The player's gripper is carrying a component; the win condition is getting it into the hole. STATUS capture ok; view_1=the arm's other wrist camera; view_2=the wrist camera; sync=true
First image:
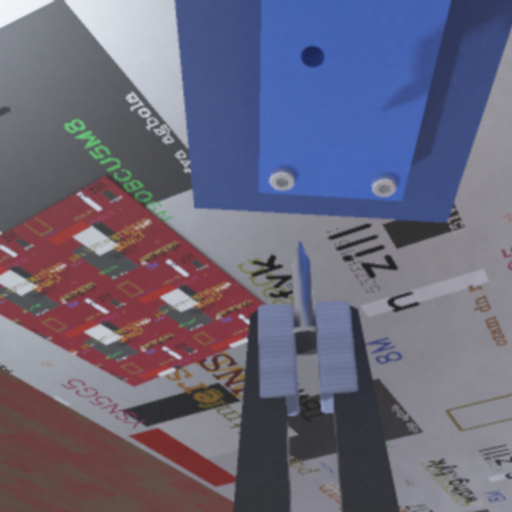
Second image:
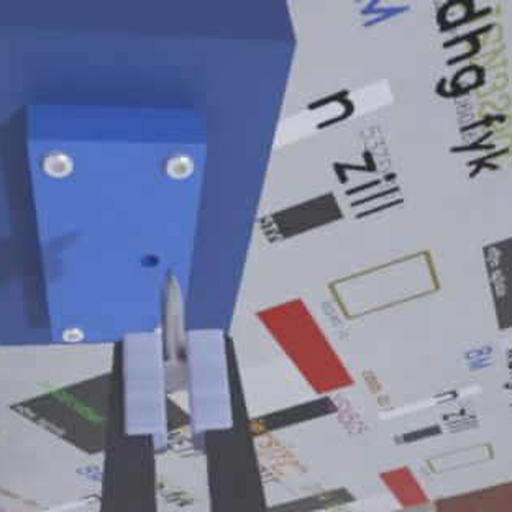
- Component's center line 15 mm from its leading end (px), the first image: (303, 298)
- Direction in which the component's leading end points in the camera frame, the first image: [-0.11, -0.86, 0.50]
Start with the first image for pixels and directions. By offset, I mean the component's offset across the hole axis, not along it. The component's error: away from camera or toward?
Away from the camera.
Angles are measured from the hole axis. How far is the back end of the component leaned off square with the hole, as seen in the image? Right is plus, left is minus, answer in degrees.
2°
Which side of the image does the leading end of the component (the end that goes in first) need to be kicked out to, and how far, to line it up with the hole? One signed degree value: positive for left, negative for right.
-2°
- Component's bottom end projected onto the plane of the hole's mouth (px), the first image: (299, 164)
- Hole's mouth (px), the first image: (312, 56)
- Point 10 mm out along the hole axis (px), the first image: (313, 88)
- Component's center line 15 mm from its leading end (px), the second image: (172, 329)
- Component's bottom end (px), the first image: (300, 242)
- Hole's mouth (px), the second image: (149, 261)
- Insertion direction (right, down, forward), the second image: [-0.14, -0.87, 0.47]
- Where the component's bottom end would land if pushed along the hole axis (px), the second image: (159, 177)
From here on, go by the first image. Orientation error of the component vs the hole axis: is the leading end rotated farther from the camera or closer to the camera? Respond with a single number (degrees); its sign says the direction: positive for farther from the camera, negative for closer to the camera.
-2
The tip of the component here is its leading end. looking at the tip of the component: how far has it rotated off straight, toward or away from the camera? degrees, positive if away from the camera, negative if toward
-2°
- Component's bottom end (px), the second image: (169, 268)
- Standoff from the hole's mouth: 0.024 m
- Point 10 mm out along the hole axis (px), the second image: (152, 294)
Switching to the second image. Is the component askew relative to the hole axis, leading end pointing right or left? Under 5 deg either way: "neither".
neither
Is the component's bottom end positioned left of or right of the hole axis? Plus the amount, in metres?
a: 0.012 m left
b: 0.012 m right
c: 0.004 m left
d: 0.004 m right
d
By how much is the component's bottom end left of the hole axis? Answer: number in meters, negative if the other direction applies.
-0.004
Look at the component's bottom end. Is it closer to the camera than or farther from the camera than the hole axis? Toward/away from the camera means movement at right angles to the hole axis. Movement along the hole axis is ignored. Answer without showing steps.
Closer
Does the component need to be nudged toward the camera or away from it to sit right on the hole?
Away from it
